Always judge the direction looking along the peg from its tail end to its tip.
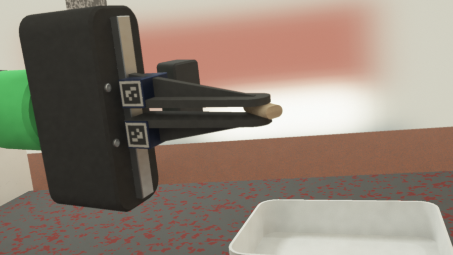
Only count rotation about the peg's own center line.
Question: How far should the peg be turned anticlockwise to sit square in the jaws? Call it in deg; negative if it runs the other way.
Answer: 5
